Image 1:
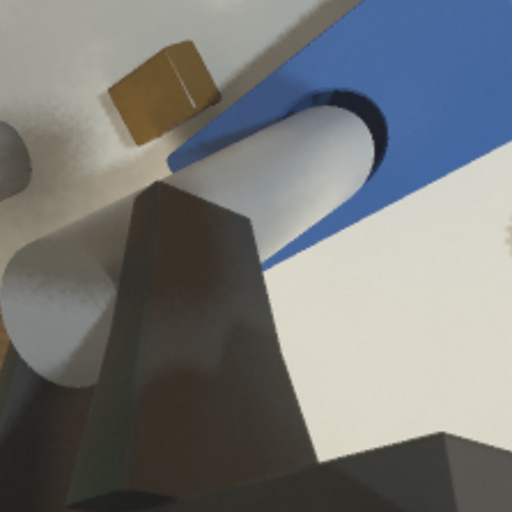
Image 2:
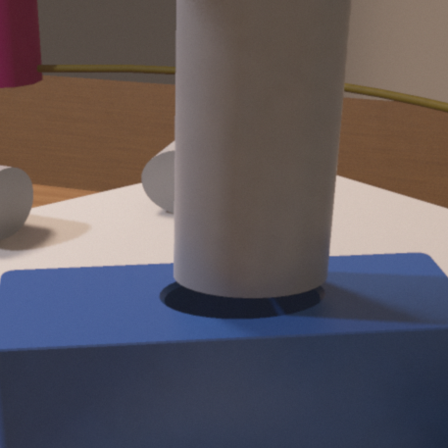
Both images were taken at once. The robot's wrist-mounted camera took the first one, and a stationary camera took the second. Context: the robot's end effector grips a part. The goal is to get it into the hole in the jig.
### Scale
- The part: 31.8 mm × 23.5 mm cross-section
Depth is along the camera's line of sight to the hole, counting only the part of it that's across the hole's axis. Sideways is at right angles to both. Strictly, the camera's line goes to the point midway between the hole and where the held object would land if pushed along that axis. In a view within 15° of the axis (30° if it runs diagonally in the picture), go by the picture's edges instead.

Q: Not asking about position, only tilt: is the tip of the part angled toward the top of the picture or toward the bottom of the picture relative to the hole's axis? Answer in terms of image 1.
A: down
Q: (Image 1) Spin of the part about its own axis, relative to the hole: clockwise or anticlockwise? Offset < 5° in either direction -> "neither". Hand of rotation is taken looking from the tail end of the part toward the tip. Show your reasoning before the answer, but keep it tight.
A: Across its tip, its midline runs from (287, 120) to (342, 202)
Matched to the hole, that would run from (288, 119) to (341, 202)
So it's rolled about 2° anticlockwise
Answer: neither
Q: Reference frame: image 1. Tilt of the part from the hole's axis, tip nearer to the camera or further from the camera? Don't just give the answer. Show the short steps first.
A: If it were straight, the part would be seen about 31° from end-on
It's seen about 33° from end-on
Its tail end leans 33 - 31 = 2° further from the camera, so its tip points nearer to the camera
Answer: nearer
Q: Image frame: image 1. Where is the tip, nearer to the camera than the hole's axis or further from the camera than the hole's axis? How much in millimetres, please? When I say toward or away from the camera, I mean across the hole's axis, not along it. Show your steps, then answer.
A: Image 1: tip at (314, 160), hole at (322, 146)
Image 2: tip at (250, 274), hole at (242, 293)
Let g be the gap along the axis, d the offset away from image 1's camera, and s the offset downward in image 1
s ≈ 1.8 mm
In image 1 it looks 3.4 mm out along the axis: 0.5 g + 0.86 d - 0.01 s = 3.4
In image 2 it looks 4.0 mm out along the axis: 0.92 g + 0.06 d + 0.38 s = 4.0
Solving: g = 3.5 mm, d = 2.0 mm
Answer: 2.0 mm further
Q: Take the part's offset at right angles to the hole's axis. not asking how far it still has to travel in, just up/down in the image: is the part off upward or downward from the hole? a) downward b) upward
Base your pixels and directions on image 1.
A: a
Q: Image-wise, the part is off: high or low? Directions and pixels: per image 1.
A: Low
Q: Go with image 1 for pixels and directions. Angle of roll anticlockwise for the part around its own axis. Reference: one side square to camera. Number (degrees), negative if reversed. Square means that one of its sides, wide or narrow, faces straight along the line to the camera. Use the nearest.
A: 3
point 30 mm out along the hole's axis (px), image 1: (259, 187)
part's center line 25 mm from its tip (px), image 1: (258, 195)
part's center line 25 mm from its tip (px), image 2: (256, 154)
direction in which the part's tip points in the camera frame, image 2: [-0.02, 0.88, 0.48]
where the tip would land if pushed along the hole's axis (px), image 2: (250, 289)
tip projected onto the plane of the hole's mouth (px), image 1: (321, 156)
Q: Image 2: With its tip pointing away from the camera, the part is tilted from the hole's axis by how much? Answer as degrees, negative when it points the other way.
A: 1
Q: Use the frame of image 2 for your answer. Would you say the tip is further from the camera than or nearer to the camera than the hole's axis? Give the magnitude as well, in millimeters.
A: 2.1 mm further
